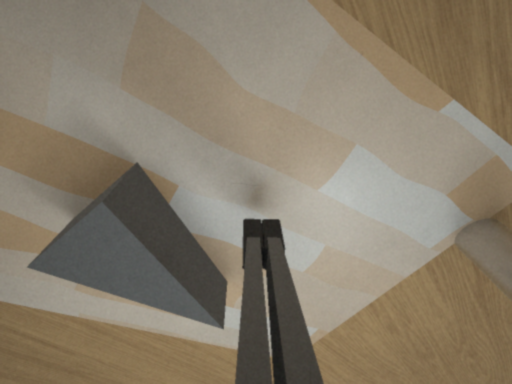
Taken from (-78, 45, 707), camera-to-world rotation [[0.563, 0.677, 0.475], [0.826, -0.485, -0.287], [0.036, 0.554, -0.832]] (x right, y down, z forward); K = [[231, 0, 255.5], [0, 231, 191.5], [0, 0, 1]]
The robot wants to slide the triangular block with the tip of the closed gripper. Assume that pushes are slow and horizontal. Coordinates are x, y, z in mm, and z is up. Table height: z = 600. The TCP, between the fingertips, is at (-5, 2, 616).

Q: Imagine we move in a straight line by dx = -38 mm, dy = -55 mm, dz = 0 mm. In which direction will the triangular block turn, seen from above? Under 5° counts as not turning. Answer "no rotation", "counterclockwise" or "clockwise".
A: counterclockwise

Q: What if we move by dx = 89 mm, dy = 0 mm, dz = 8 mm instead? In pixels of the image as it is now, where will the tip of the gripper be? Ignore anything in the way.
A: (332, 314)

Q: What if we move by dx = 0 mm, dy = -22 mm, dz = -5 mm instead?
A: (229, 239)

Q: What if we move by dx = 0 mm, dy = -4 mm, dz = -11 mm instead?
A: (253, 220)
